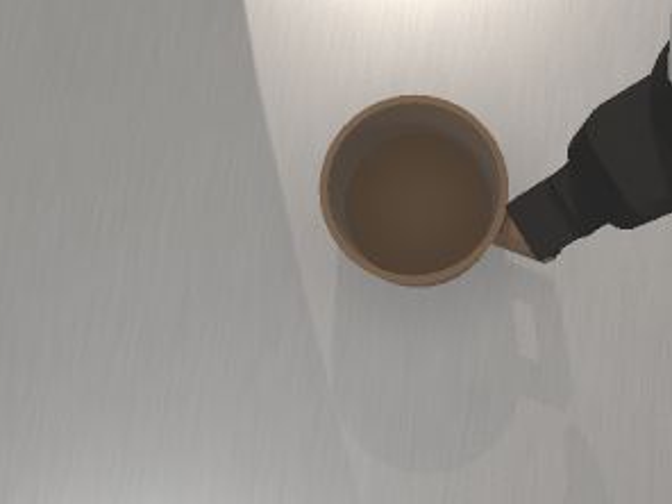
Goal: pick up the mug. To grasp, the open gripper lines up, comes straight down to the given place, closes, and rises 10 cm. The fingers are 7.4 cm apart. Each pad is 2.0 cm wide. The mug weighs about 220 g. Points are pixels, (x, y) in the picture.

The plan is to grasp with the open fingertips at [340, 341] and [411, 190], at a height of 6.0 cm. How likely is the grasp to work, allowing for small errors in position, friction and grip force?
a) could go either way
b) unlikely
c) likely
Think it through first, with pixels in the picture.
Way in: clear.
The fingers overlap it by 2.6 cm from their tips.
Width at the pads: 0.5 cm
Once gripped, the pads press on it about 5° from head-on.
Weight: about 220 g
Center of mass: [428, 203], 4.0 cm horizontally from the middle of where it's gripped
The pads can hold that.
Answer: c
